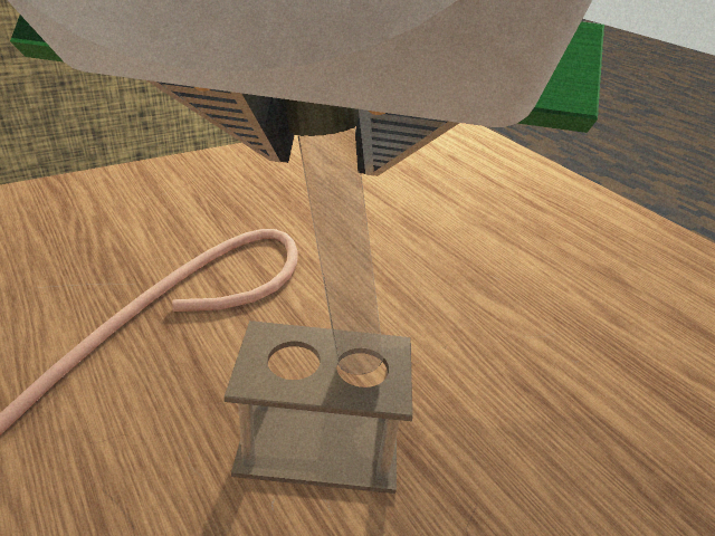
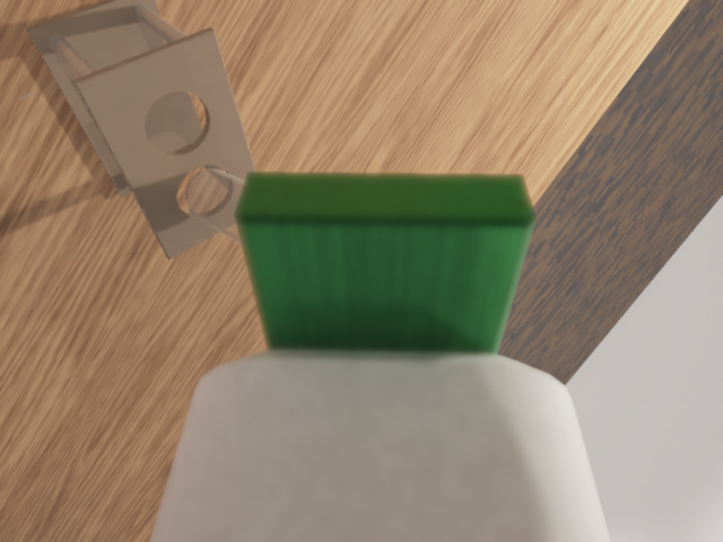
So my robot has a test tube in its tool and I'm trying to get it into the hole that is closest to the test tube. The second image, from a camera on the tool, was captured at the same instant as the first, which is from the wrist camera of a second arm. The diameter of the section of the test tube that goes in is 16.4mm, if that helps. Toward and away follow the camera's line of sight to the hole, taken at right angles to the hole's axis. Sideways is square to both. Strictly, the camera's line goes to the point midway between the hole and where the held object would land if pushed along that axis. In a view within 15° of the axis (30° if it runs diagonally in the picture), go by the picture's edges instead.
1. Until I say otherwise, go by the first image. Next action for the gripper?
Swing the test tube's tail end 12° to the right and 6° toward the viewer, pivoting on its leading end. Move the test tube 1 mm to the right. Then guide it straight in.

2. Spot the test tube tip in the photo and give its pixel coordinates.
[360, 360]

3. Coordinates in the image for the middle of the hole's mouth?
[362, 366]

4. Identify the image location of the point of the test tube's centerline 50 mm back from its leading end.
[341, 233]

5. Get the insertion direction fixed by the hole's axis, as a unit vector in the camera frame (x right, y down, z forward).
[-0.08, 0.80, 0.59]

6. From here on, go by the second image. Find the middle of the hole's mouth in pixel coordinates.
[205, 192]

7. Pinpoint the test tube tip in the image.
[209, 194]

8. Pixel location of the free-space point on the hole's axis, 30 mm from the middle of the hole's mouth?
[253, 242]

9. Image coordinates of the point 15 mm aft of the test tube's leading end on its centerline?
[233, 207]

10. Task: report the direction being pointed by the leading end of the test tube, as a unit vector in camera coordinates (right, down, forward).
[-0.67, -0.35, 0.66]

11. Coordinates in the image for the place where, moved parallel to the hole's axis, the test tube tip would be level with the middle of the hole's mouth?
[205, 189]

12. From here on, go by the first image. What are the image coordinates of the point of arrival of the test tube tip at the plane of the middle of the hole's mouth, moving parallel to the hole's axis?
[360, 366]

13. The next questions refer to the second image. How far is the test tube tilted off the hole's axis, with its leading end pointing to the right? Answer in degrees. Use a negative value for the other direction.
-10

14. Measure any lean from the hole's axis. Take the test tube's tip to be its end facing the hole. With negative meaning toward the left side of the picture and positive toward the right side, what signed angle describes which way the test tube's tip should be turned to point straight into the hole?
+10°
